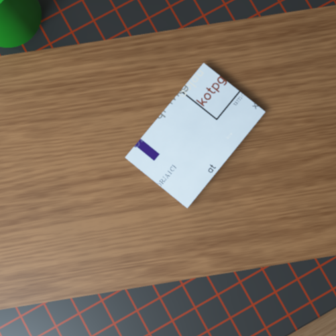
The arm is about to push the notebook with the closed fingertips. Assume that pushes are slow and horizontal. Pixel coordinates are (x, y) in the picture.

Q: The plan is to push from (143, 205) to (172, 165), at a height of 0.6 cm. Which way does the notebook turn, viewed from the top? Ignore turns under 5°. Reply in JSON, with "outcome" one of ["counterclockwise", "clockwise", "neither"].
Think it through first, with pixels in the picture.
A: In the picture, it goes mostly up.
The center of mass is at (195, 135).
The push's line passes through the center of mass.
Pushing up, through the center of mass, slides it with almost no turn.
Answer: {"outcome": "neither"}
